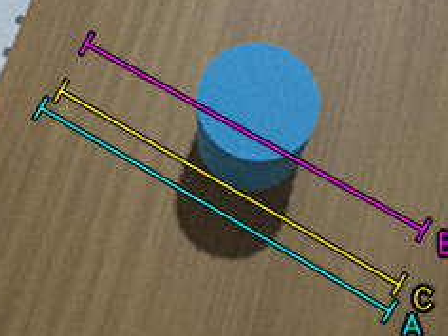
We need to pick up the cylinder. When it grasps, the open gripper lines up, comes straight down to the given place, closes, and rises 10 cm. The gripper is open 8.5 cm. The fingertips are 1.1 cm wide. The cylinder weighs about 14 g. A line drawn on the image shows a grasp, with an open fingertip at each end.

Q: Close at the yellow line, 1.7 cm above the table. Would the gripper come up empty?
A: Yes.
